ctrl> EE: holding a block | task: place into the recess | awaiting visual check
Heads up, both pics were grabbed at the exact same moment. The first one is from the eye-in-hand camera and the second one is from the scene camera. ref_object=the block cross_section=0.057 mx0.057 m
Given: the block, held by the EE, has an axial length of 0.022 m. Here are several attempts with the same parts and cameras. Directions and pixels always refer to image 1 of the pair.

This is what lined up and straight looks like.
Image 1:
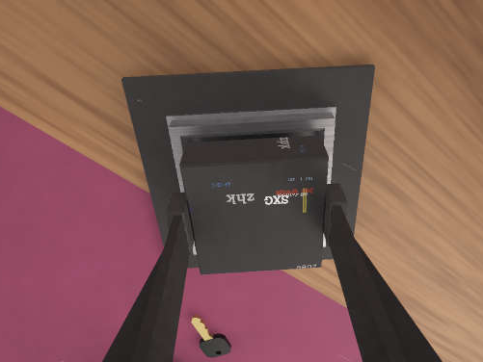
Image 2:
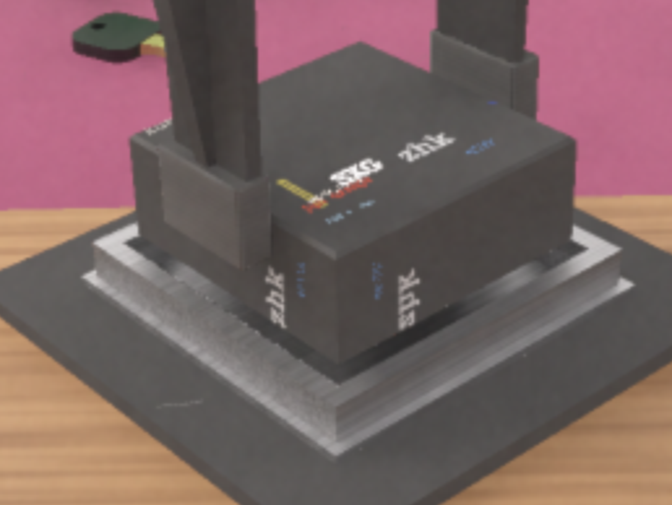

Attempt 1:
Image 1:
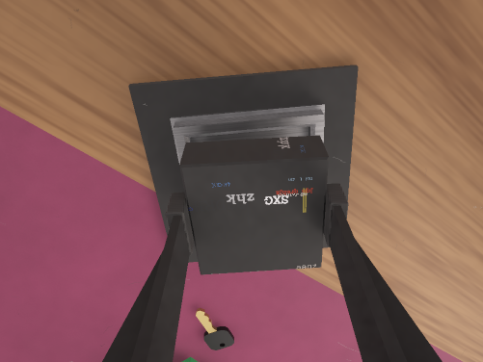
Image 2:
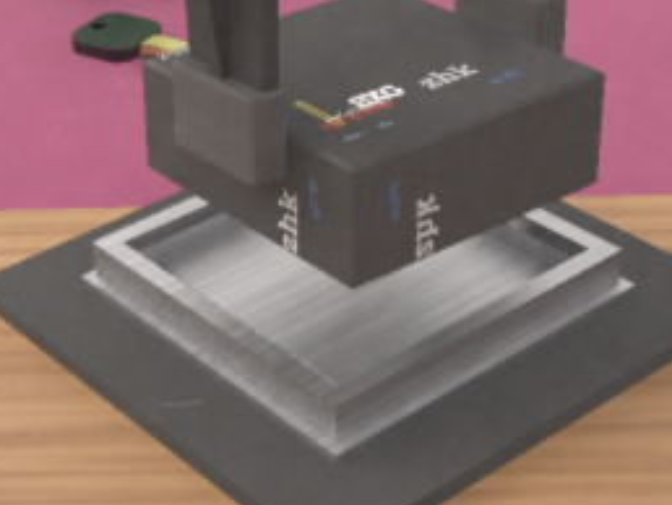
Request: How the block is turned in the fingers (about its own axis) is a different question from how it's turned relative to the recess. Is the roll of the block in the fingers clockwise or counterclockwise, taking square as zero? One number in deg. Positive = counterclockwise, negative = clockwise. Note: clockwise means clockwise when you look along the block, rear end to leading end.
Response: 0.0
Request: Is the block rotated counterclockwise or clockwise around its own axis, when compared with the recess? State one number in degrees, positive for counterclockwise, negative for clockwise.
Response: -1.1
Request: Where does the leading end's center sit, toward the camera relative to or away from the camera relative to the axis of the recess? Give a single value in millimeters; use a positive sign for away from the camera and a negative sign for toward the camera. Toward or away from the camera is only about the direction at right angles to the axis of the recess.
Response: -4.7
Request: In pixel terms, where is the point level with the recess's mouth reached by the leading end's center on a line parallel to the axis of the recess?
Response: [253, 179]
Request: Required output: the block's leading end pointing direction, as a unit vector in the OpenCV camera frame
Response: [-0.05, -0.60, 0.80]

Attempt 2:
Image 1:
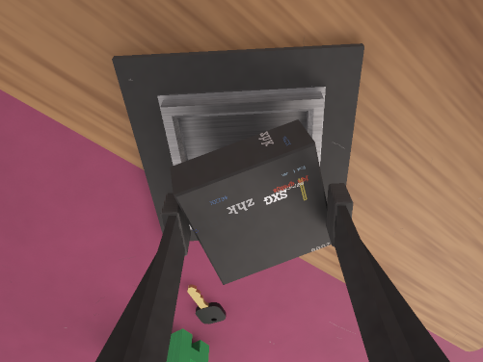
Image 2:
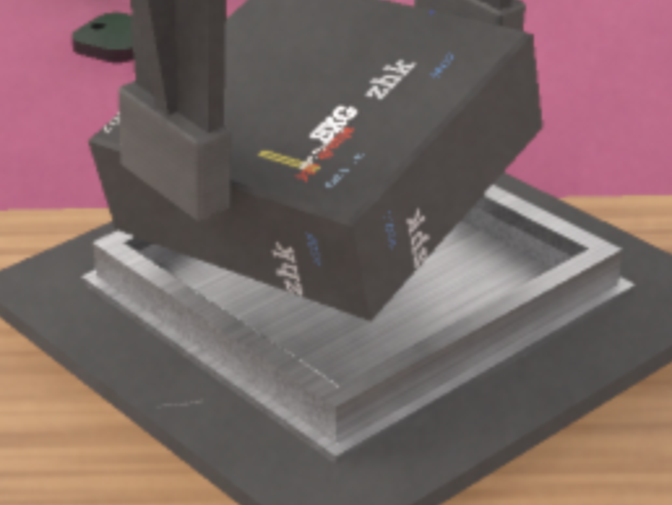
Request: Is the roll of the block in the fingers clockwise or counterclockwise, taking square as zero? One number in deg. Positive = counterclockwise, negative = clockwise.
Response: 13.2
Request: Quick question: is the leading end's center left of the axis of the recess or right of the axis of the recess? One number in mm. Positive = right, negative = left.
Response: 2.0
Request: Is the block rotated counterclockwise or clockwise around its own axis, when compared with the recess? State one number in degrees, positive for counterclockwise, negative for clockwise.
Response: 13.1
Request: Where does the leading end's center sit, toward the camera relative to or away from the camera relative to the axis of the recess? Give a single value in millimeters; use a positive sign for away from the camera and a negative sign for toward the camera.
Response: 3.7
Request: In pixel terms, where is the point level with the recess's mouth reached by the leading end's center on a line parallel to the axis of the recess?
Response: [251, 178]
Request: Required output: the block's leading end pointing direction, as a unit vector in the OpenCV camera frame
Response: [-0.25, -0.63, 0.73]

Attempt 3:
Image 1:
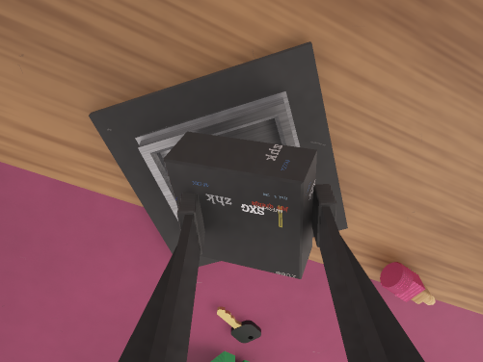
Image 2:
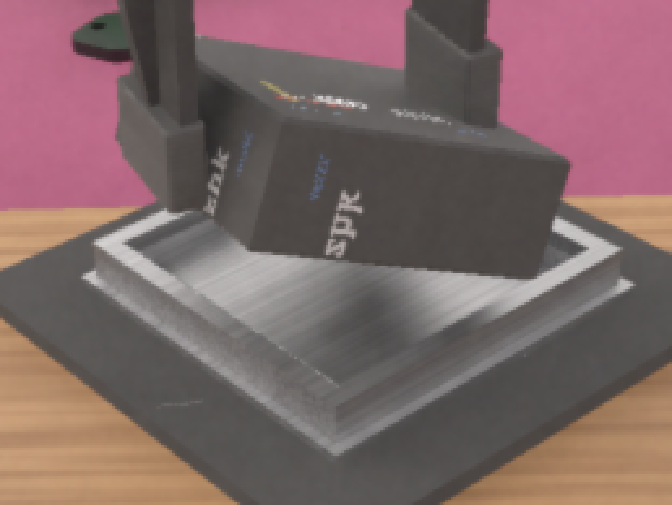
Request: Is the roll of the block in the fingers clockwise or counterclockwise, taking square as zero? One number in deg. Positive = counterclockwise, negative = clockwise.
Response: 1.4
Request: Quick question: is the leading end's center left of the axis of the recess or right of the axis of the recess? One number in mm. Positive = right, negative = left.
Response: 9.6
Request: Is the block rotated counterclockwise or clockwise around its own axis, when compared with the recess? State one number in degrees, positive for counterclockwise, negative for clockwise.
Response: -14.0
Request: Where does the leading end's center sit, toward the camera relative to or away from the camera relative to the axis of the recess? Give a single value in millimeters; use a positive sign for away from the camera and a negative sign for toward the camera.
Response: -6.6
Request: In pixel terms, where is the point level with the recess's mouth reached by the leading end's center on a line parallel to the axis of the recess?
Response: [253, 177]
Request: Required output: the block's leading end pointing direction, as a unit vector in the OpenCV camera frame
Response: [0.32, -0.69, 0.65]
